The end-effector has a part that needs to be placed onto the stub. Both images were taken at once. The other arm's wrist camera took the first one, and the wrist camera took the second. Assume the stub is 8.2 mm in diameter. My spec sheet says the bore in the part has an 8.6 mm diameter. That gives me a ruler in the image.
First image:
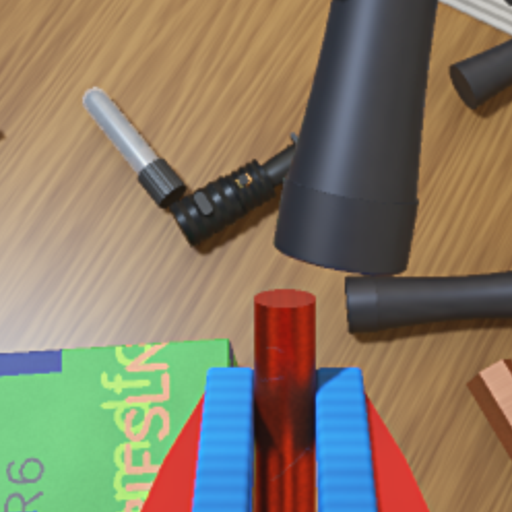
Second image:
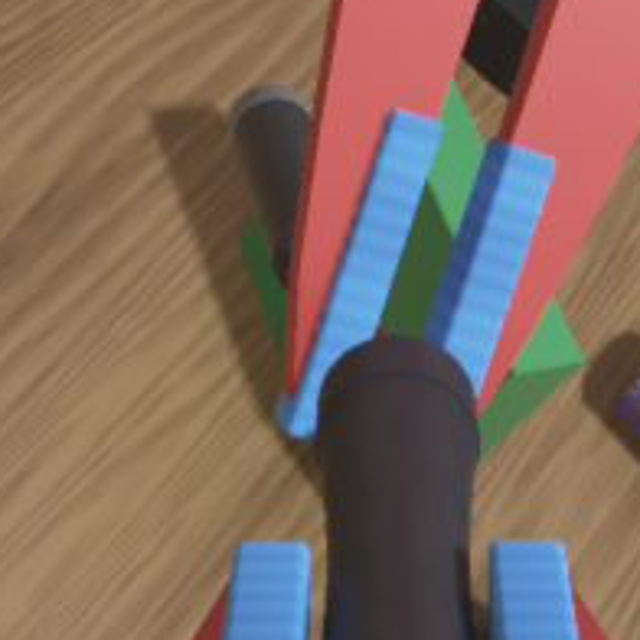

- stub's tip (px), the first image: (284,298)
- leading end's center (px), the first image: (339,257)
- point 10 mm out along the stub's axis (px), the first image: (284,223)
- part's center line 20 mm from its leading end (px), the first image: (367,96)
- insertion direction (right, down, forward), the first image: [0.00, 1.00, 0.10]
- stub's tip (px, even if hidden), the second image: (402,469)
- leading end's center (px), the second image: (396,406)
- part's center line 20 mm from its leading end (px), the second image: (397,506)
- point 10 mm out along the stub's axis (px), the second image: (420,516)
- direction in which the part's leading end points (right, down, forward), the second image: [0.02, -0.28, 0.96]
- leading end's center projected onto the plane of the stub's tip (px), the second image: (381,369)
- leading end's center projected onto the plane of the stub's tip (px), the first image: (339,324)
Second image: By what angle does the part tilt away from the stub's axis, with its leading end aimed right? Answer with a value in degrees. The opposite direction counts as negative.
+10
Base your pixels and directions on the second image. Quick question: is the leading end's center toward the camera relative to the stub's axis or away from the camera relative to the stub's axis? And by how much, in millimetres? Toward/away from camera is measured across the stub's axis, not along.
13 mm toward
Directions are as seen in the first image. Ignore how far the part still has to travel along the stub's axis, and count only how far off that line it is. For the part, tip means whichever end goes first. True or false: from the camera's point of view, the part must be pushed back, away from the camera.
True
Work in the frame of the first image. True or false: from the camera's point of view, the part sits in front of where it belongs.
True
